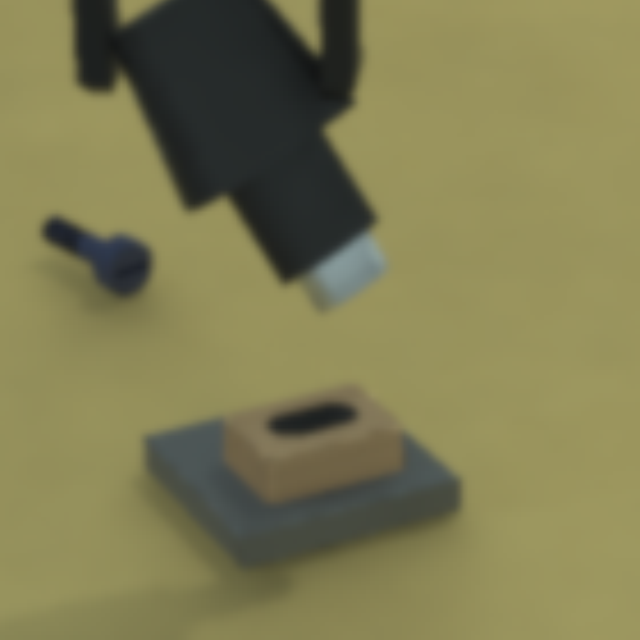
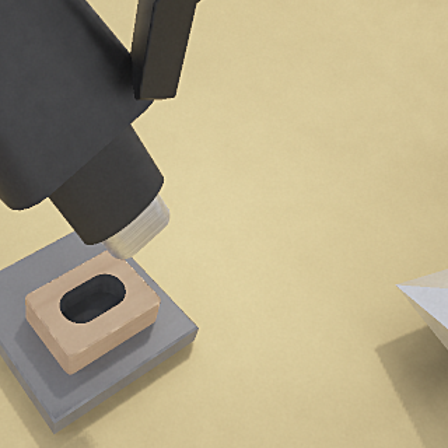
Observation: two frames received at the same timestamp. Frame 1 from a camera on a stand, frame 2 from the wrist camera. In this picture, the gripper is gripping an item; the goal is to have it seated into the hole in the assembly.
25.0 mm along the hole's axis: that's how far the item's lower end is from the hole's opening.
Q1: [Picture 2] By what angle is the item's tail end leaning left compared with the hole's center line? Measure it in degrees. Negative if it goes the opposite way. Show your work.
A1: Lower end at (140, 233)
30 mm back along its center line: (63, 123)
If it were straight, that would be at (162, 115)
The difference has a component of 97.7 px left
At about 6.14 px/mm, that's 97.7 / 6.14 = 15.9 mm
Its tail end leans asin(15.9 / 30) = 32° that way, so its lower end points right
Answer: 32

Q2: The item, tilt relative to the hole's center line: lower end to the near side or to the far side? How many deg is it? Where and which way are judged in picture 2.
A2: Near side, 1 deg

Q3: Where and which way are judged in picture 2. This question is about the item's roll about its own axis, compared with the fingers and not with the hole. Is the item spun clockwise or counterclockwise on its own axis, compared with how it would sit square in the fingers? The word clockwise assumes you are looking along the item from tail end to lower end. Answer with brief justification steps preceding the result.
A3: Across its lower end, its midline runs from (115, 256) to (166, 210)
Square in the fingers, that would run from (109, 246) to (172, 219)
So it's rolled about 28° counterclockwise
Answer: Counterclockwise

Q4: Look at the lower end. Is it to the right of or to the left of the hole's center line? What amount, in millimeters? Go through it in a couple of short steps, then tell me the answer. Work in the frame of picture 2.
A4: Lower end at (140, 233), hole at (92, 297)
Gap along the axis ≈ 25.0 mm
Pushed straight in, it lands at (127, 303)
Its miss has a component of 35.4 px right
Scale that way ≈ 4.52 px/mm
Offset = 35.4 / 4.52 = 7.8 mm
Answer: Right, 7.8 mm
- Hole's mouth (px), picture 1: (312, 419)
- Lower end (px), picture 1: (354, 290)
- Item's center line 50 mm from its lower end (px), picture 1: (191, 30)
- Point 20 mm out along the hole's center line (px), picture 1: (309, 312)
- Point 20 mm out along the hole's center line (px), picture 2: (98, 243)
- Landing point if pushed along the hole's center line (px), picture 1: (357, 425)
